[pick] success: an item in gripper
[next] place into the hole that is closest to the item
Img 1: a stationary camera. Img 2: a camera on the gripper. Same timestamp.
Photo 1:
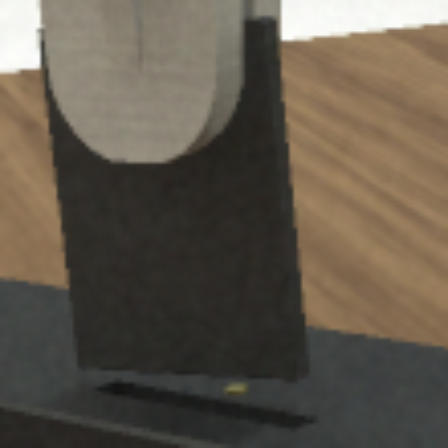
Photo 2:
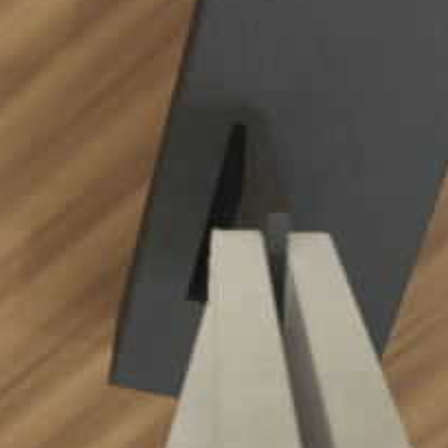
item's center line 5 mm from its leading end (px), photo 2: x=253, y=216
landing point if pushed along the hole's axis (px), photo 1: x=193, y=391
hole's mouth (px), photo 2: x=222, y=216
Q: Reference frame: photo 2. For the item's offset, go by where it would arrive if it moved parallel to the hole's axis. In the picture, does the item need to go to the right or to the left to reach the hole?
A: It needs to go to the left.
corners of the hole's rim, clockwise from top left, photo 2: x=233, y=121, x=261, y=128, x=211, y=304, x=185, y=299
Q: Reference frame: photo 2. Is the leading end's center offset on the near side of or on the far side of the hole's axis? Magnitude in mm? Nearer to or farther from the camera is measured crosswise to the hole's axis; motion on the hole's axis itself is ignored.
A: near side, 2.6 mm
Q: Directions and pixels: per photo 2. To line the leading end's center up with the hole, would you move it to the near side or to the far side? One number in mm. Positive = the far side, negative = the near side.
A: +2.6
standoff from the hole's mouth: 1.9 mm
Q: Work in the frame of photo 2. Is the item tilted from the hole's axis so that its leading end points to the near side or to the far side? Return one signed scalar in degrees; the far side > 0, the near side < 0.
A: +2
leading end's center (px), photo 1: x=191, y=371
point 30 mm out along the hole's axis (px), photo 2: x=232, y=349
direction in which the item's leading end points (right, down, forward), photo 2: [-0.02, -0.28, 0.96]
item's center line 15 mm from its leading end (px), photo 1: x=174, y=211
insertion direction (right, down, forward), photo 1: [0.09, 0.95, 0.30]
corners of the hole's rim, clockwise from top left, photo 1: x=90, y=390, x=117, y=380, x=321, y=419, x=294, y=429
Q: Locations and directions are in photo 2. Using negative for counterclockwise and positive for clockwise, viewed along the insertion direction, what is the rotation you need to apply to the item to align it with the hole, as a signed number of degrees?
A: +11°
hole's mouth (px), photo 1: x=202, y=404
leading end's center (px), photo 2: x=250, y=200
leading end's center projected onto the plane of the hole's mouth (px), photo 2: x=249, y=194
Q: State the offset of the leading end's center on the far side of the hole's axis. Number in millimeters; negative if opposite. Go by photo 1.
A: +4.5
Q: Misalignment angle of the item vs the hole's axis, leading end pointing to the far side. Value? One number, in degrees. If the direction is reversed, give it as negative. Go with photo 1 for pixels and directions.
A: -1
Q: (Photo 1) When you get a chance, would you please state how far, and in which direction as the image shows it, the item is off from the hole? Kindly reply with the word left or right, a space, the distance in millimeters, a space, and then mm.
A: left 0.8 mm
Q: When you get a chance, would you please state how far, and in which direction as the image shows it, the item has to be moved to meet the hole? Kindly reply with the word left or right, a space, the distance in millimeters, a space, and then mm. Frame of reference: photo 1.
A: right 0.8 mm
